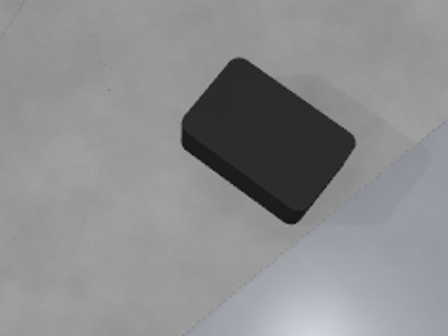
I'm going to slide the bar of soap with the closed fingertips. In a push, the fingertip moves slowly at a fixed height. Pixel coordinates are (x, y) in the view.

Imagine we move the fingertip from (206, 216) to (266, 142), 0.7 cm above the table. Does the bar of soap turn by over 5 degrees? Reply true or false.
false
